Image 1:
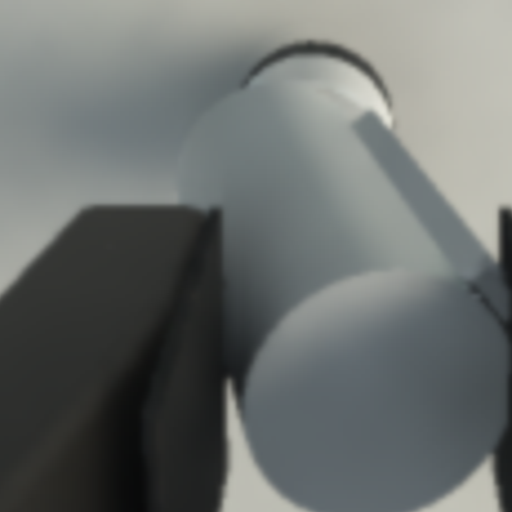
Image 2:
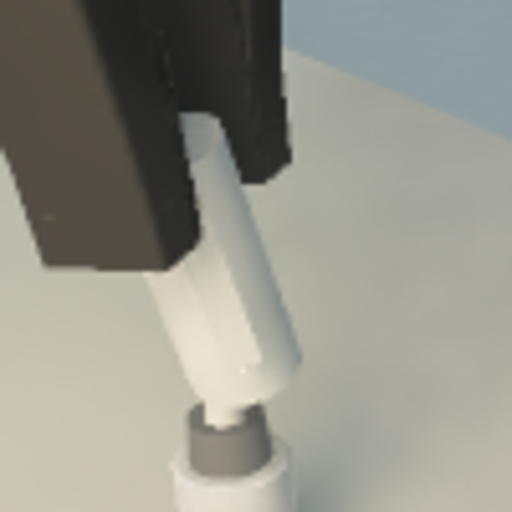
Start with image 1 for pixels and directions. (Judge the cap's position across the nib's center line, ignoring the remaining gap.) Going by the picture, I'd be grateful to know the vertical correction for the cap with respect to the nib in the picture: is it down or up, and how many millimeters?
Down, 3.4 mm

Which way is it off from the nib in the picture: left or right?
Left

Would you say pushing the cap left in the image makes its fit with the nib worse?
Yes

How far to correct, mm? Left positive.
-2.5 mm

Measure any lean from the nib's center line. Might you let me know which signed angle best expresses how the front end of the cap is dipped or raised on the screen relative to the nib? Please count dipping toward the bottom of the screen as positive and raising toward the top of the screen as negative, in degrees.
-6°

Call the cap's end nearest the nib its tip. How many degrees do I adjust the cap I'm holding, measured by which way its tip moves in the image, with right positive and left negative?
13°

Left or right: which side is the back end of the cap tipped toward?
Right
